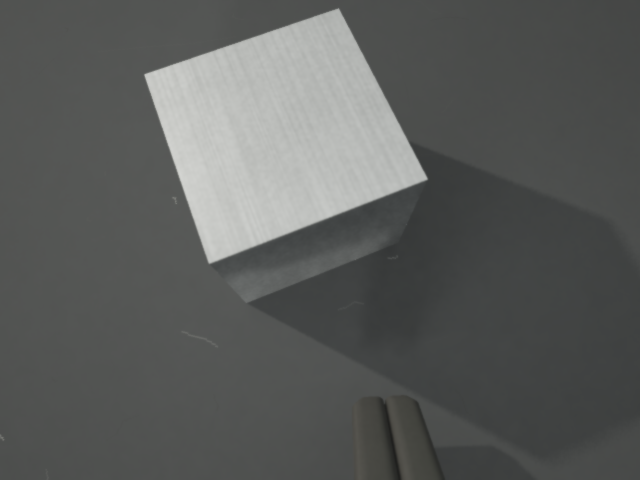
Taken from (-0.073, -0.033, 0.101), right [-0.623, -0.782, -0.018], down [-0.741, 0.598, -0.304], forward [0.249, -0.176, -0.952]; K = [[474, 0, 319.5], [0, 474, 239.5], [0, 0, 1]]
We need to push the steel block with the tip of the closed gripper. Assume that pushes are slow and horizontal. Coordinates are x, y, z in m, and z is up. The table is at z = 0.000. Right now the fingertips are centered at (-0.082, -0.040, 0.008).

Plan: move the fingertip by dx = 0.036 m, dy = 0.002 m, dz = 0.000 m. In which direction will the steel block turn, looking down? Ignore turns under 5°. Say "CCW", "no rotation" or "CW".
CW

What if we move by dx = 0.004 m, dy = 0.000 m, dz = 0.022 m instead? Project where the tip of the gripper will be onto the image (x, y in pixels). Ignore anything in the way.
(384, 388)
